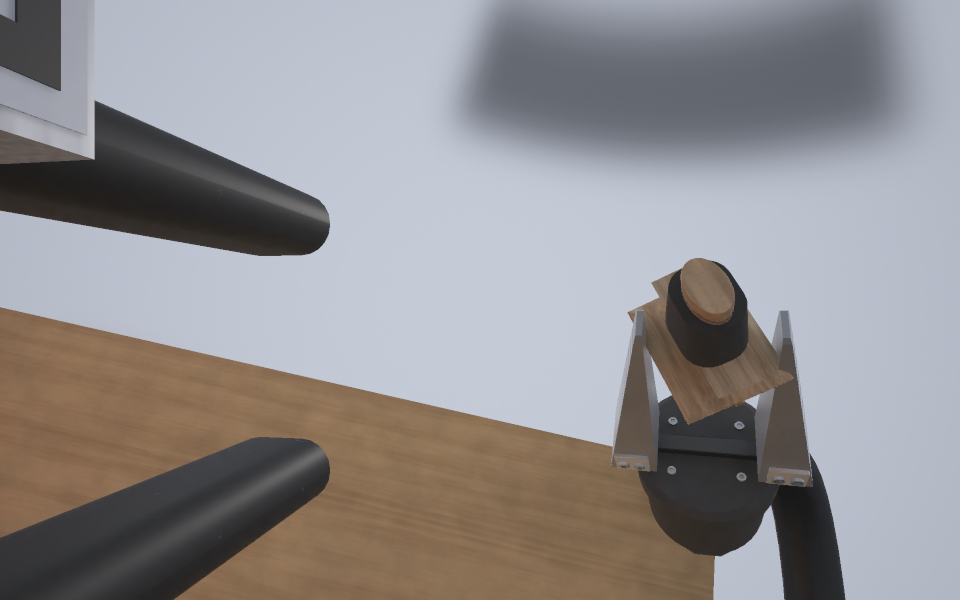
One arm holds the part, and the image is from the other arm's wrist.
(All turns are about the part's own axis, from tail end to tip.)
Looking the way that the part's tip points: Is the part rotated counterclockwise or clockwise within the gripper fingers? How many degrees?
28 degrees clockwise

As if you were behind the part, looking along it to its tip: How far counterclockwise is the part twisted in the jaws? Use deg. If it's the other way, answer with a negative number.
-28

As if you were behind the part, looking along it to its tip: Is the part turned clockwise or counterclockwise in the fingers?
Clockwise
